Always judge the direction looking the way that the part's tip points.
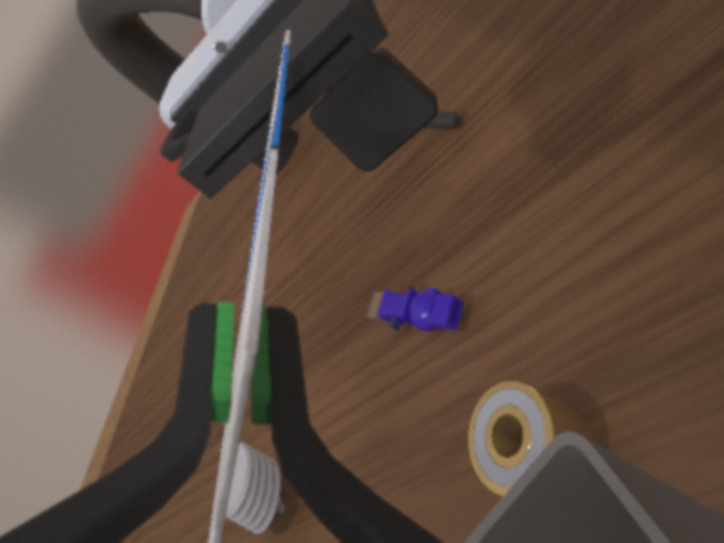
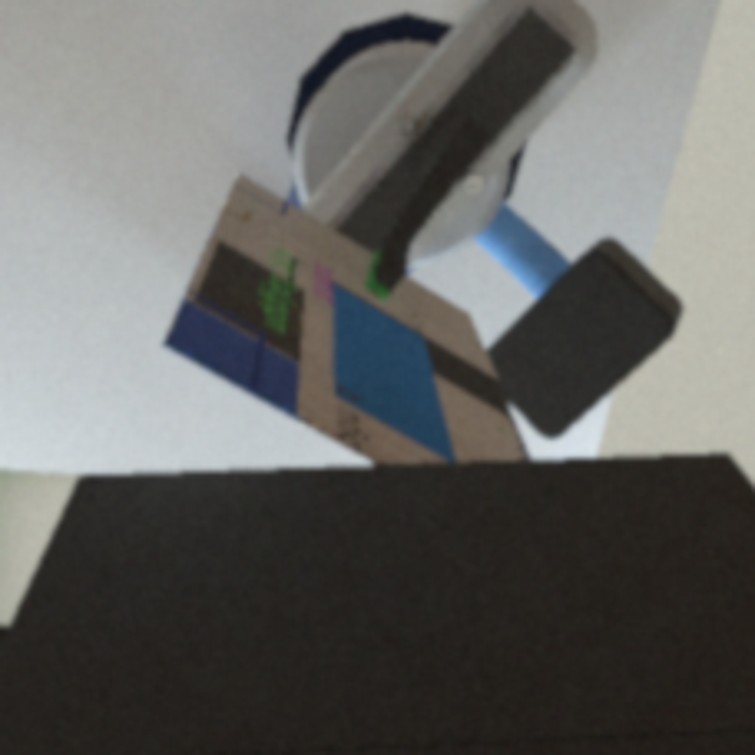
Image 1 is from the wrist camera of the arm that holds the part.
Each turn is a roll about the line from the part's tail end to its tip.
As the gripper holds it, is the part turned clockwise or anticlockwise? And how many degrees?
clockwise, 6°
